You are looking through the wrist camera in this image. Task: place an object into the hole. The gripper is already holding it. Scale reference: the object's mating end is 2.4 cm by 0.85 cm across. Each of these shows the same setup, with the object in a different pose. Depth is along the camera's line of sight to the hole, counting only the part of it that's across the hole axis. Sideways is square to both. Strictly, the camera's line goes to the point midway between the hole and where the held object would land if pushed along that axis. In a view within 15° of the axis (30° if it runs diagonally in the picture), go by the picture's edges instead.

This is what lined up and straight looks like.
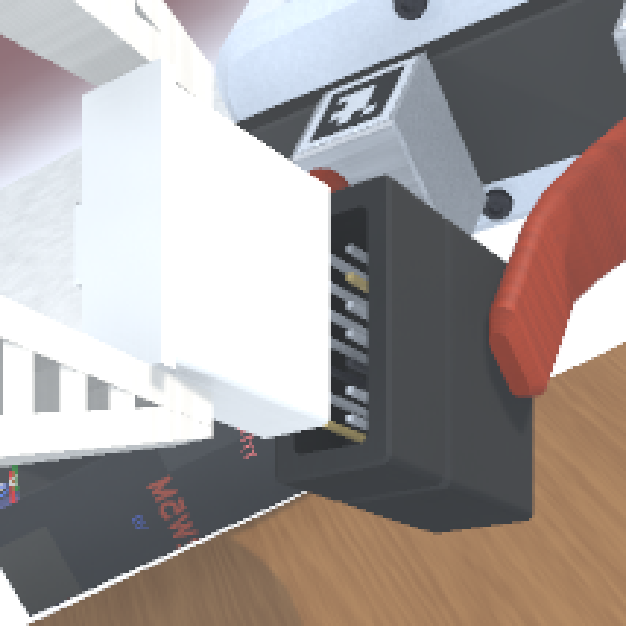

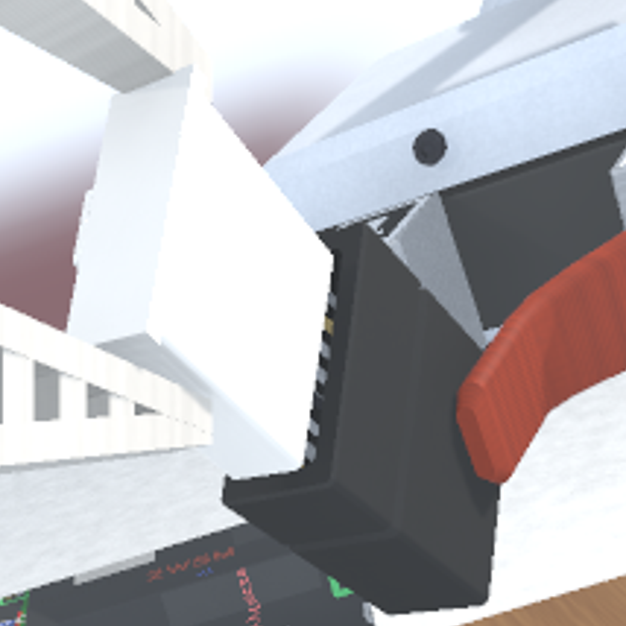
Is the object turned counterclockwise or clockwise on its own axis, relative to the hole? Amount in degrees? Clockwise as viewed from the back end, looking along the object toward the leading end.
0.0 deg
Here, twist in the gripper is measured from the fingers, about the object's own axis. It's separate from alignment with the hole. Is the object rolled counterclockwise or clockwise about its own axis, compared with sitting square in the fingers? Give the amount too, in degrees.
0.9 deg clockwise
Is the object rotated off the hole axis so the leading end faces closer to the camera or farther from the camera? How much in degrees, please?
2.1 deg farther
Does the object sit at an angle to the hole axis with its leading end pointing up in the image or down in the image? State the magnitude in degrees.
3.6 deg down
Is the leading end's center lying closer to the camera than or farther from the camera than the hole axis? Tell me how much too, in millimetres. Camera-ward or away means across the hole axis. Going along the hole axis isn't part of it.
3 mm closer
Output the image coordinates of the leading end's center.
[283, 368]
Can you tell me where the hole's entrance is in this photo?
[291, 363]
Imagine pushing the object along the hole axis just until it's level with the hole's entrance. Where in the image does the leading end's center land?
[300, 383]
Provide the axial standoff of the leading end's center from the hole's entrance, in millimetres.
3
